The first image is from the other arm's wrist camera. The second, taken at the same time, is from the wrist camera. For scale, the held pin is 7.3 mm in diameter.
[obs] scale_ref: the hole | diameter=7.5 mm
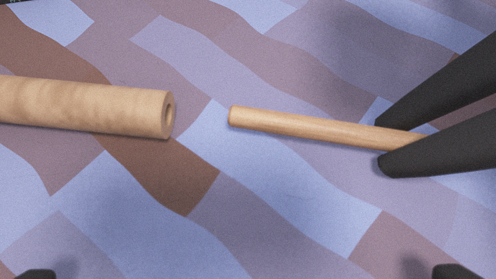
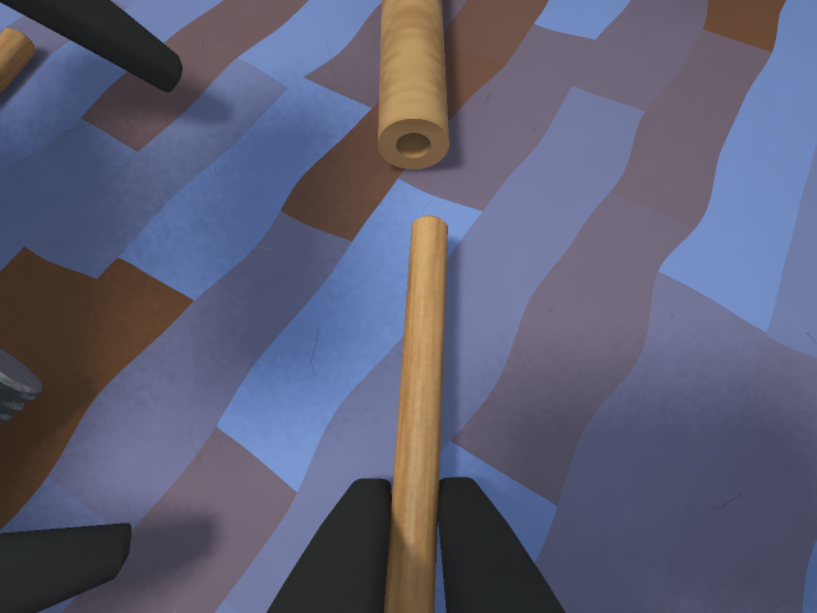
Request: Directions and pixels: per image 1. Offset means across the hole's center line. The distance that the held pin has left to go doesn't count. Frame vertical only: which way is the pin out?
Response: Toward the top

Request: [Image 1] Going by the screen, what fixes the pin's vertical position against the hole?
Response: Bring it lower

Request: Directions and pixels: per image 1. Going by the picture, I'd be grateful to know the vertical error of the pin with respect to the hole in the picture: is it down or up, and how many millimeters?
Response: Up, 2.0 mm

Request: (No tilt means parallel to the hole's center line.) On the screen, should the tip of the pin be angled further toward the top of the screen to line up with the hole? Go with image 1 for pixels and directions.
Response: No

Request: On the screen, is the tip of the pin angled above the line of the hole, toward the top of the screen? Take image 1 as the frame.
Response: Yes

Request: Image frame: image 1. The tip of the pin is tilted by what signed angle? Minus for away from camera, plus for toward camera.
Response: -2°

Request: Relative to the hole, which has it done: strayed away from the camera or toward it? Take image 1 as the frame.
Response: away
